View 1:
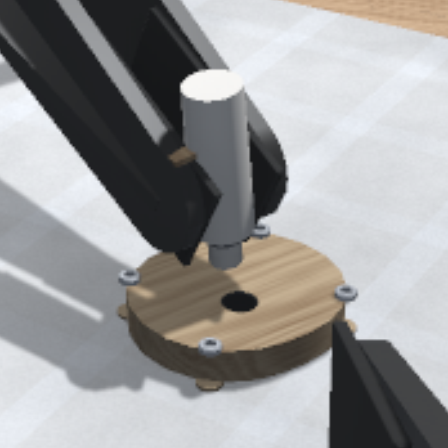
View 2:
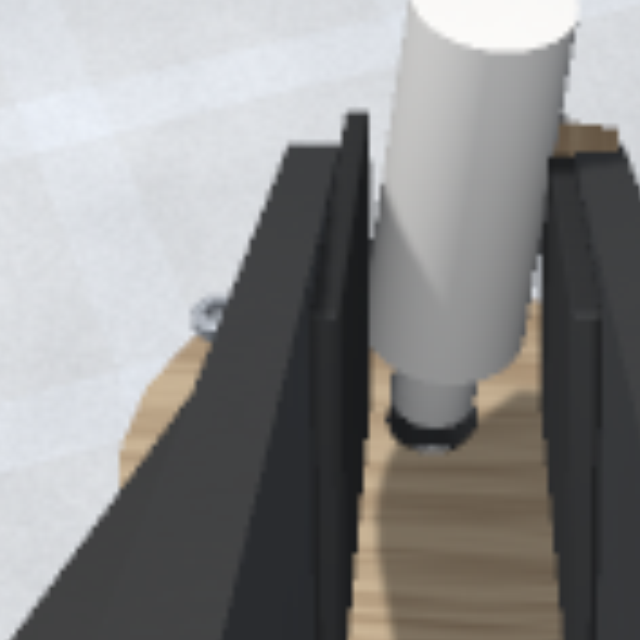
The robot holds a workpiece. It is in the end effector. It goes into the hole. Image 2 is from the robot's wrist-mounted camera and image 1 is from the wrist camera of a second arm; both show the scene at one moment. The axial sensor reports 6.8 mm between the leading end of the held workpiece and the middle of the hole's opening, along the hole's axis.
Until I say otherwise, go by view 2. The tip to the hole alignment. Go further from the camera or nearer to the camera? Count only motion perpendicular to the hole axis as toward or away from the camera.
further
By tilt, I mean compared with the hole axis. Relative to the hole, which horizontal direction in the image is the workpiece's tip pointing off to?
Left
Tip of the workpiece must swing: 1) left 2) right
2
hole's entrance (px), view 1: [239, 301]
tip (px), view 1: [226, 260]
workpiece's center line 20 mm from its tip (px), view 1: [218, 166]
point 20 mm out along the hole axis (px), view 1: [243, 206]
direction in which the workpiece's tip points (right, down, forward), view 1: [0.10, 0.76, 0.64]
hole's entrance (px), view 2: [432, 418]
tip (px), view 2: [431, 397]
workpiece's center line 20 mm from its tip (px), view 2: [464, 190]
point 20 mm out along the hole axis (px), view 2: [430, 222]
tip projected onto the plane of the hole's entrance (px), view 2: [432, 460]
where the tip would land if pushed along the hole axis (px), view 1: [225, 291]
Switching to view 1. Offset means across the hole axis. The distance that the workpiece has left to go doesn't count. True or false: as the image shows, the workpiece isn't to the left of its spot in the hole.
False
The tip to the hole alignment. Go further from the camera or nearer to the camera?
nearer
